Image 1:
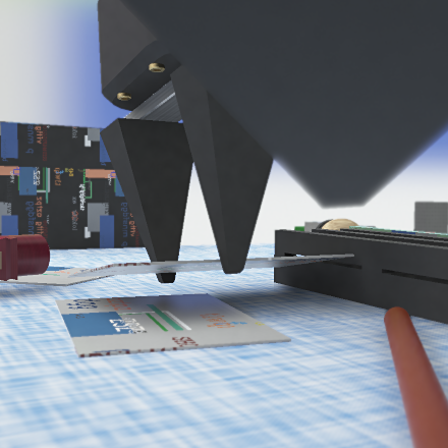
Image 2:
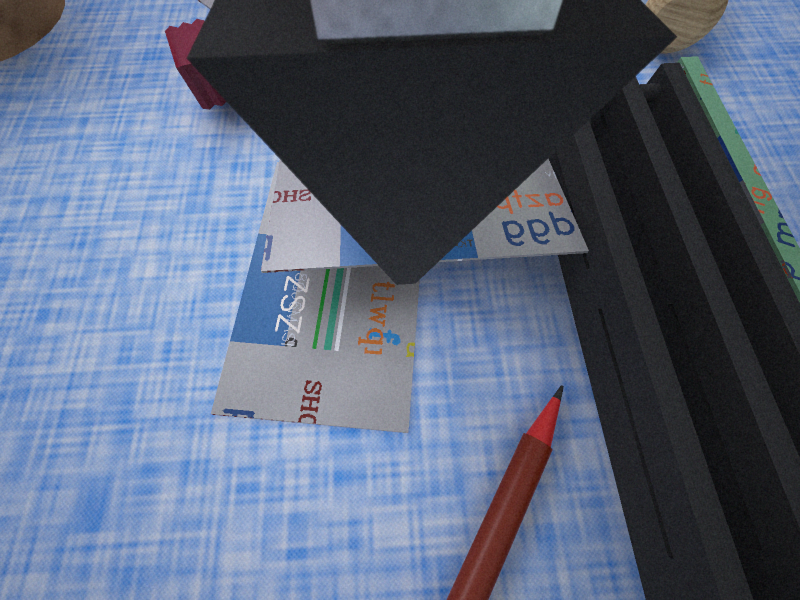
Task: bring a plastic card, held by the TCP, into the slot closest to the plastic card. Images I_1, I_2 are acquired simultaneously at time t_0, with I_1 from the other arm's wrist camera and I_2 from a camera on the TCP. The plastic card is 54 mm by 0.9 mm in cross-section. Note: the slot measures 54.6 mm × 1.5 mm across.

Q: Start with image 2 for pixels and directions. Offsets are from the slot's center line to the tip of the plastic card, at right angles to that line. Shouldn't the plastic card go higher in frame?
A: No
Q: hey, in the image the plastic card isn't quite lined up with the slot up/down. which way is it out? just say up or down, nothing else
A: up
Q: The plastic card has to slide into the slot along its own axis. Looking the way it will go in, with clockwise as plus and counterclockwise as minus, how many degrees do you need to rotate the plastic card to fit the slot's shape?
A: +10°
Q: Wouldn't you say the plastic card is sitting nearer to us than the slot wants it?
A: No
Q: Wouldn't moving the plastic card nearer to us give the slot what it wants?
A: Yes
